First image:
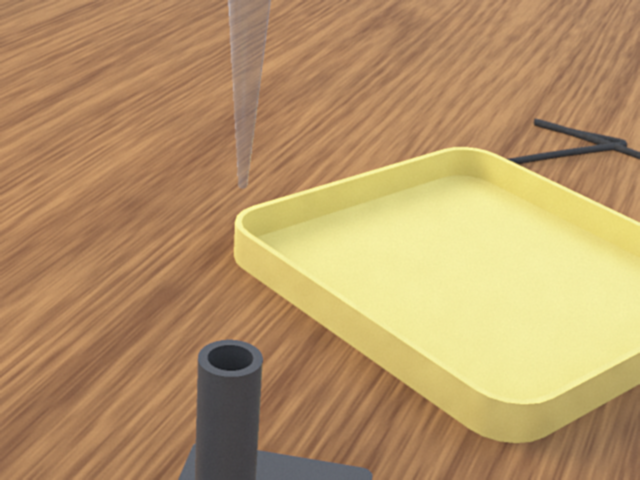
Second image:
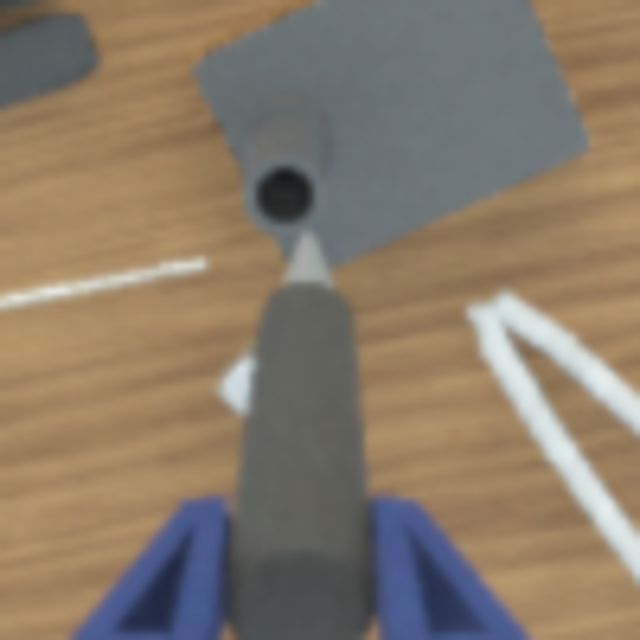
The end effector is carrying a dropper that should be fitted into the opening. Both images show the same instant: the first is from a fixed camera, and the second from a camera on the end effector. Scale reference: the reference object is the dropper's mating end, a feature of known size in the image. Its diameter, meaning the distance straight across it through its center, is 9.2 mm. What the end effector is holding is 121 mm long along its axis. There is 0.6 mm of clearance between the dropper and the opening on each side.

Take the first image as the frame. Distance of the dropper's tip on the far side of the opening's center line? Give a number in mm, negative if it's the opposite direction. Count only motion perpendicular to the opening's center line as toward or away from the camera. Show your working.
Tip at [242, 186], opening at [230, 357]
Gap along the axis ≈ 40.9 mm
Pushed straight in, it lands at [235, 347]
Its miss has a component of 9.9 px away from the camera
Scale that way ≈ 2.5 px/mm
Offset = 9.9 / 2.5 = 4.0 mm
Answer: 4.0
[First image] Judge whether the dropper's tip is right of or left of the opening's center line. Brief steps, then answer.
Tip at [242, 186], opening at [230, 357]
Gap along the axis ≈ 40.9 mm
Pushed straight in, it lands at [235, 347]
Its miss has a component of 4.7 px right
Scale that way ≈ 4.42 px/mm
Offset = 4.7 / 4.42 = 1.1 mm
Answer: right
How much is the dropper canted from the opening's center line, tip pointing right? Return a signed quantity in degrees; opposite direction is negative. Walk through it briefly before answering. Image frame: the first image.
Tip at [242, 186]
30 mm back along its center line: [247, 50]
If it were straight, that would be at [248, 50]
The difference has a component of 1.0 px left
At about 5.06 px/mm, that's 1.0 / 5.06 = 0.2 mm
Its tail end leans asin(0.2 / 30) = 0° that way
Answer: 0
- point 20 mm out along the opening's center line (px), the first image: [233, 281]
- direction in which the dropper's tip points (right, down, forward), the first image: [-0.07, 0.87, 0.48]
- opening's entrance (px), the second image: [284, 195]
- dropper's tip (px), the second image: [308, 238]
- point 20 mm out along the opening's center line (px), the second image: [283, 219]
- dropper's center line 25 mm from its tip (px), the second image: [307, 280]
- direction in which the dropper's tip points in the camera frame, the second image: [0.01, -0.38, 0.92]
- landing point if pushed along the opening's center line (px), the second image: [307, 186]
